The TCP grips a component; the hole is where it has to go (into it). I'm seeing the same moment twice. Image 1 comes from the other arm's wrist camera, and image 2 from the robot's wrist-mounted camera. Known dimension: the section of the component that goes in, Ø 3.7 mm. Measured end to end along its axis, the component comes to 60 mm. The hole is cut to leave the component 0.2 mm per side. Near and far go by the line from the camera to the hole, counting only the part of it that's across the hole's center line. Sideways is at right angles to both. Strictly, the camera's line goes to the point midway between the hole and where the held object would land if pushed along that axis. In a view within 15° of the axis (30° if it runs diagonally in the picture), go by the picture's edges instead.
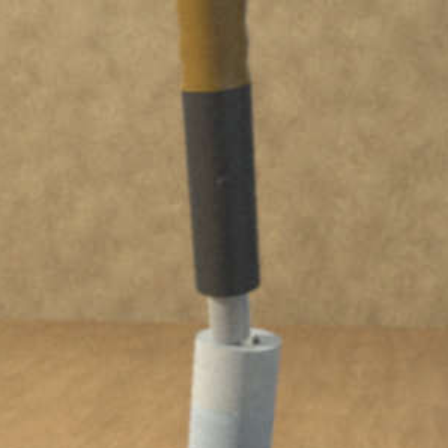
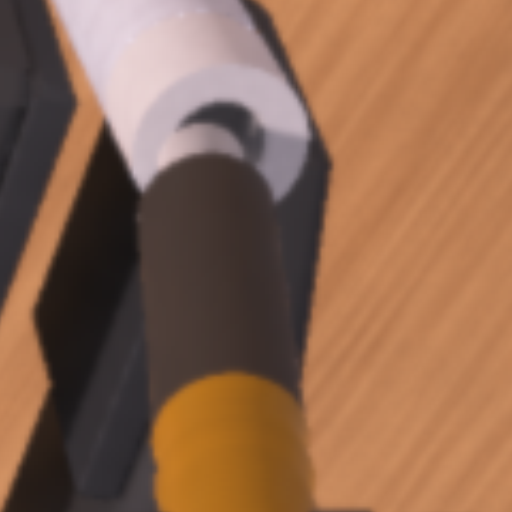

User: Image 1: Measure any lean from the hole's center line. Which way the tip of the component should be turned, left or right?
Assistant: It should be turned to the left.

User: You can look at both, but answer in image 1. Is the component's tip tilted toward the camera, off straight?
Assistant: No.

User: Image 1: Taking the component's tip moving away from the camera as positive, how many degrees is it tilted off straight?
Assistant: 7°

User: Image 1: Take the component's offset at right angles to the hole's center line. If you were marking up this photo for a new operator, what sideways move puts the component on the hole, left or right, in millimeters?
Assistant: Right, 1 mm

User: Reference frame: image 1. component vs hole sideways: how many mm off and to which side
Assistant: 1 mm, left

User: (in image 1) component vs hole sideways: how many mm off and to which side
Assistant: 1 mm, left

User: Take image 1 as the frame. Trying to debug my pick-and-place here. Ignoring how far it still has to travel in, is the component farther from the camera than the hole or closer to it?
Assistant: Closer

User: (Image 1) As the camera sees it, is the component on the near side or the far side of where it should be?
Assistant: the near side

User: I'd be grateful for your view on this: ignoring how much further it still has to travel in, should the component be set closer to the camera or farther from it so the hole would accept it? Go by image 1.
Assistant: farther
